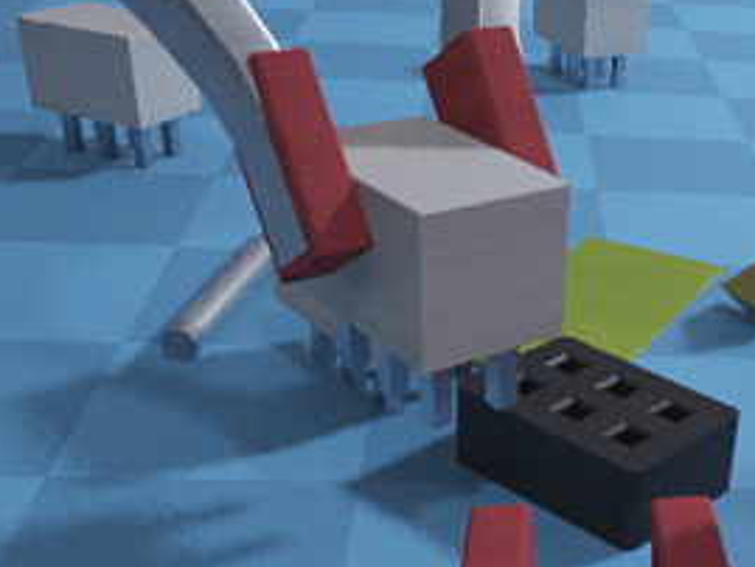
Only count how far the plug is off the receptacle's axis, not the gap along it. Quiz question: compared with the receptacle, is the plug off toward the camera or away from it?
Toward it
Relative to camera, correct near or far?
Far
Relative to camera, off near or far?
Near
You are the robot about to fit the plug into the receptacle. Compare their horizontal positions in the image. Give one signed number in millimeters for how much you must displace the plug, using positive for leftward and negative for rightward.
-28.4 mm
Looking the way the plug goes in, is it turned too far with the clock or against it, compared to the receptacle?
With it
